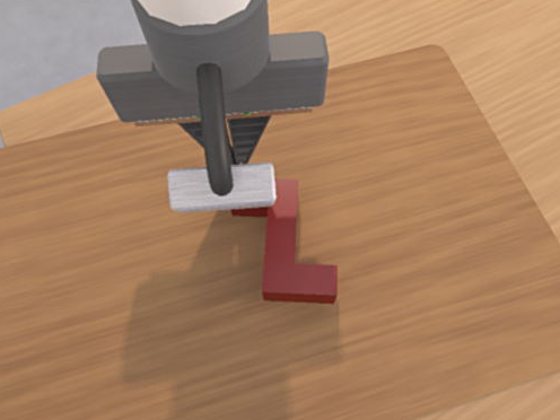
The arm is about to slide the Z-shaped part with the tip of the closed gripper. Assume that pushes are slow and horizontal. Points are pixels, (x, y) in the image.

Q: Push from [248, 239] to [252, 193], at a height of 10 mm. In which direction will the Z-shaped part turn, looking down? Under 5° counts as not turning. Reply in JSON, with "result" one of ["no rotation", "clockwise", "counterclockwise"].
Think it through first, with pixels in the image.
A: In the image, it goes mostly up.
The center of mass is at [281, 239].
The push's line passes left of the center of mass.
Pushing up, left of the center of mass, turns it clockwise.
Answer: {"result": "clockwise"}
